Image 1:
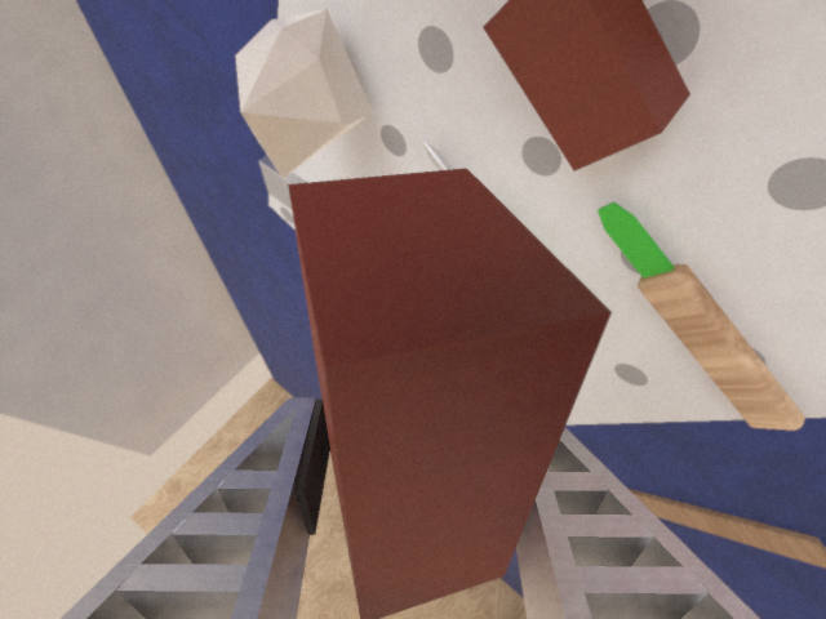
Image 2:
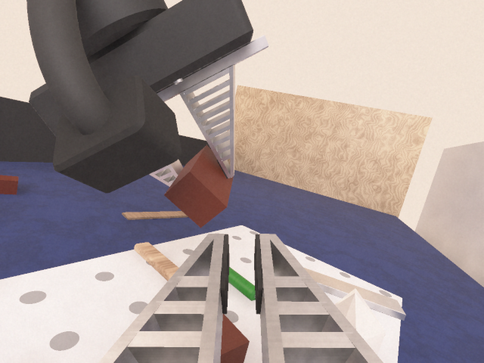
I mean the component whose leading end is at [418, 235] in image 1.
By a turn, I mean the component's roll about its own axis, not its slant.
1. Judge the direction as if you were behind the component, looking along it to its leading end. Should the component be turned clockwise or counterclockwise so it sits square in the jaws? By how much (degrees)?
17 deg counterclockwise
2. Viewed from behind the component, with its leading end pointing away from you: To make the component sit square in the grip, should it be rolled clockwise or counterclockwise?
Counterclockwise
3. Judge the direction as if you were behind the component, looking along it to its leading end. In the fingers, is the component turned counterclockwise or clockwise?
Clockwise
